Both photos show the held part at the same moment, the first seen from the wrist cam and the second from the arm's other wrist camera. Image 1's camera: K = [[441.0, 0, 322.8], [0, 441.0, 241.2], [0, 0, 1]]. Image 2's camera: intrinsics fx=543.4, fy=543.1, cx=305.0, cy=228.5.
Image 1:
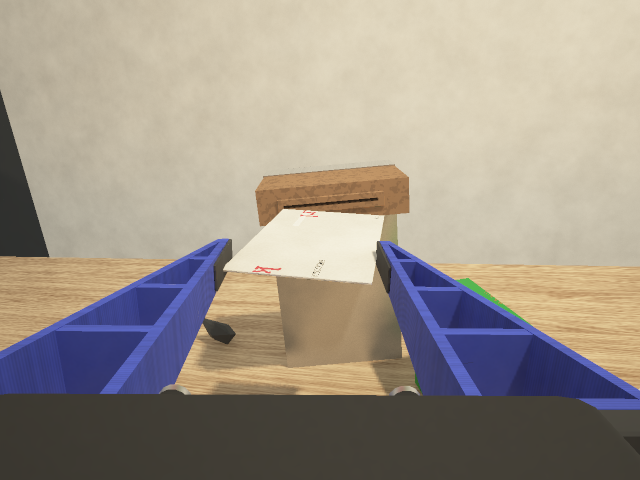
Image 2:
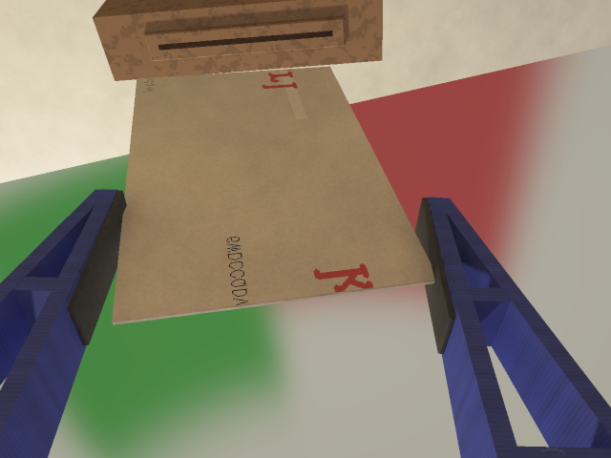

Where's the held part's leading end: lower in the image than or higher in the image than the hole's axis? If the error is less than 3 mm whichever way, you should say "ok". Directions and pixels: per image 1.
ok
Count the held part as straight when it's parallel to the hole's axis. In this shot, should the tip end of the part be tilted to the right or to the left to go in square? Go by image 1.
It should be tilted to the left.
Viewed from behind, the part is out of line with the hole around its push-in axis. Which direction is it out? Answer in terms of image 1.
Clockwise
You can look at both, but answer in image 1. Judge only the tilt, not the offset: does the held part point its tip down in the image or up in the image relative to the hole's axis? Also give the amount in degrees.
up, 1°
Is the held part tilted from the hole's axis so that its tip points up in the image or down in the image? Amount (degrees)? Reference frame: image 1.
up, 1°
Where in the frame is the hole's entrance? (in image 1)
(330, 203)
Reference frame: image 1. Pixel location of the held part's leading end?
(333, 212)
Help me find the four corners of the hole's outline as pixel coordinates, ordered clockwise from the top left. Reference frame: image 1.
(284, 205), (377, 197), (377, 200), (284, 209)
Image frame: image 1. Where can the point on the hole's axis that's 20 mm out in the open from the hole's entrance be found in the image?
(332, 211)
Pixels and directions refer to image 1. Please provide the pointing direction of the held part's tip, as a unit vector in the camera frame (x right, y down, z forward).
[0.18, -0.32, 0.93]
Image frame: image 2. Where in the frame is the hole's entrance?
(244, 40)
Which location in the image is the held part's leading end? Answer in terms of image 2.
(236, 73)
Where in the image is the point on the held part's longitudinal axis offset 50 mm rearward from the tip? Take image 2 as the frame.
(257, 175)
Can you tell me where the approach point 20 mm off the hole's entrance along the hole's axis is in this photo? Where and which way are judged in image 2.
(237, 70)
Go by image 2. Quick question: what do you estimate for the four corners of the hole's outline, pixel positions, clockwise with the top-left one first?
(159, 44), (330, 30), (331, 36), (161, 50)
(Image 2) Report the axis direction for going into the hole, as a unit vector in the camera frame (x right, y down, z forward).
[0.01, -0.67, 0.74]
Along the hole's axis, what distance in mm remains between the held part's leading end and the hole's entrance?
22.4 mm
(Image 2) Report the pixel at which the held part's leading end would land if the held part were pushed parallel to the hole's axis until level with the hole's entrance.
(243, 40)
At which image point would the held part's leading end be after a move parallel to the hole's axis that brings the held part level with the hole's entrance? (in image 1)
(331, 203)
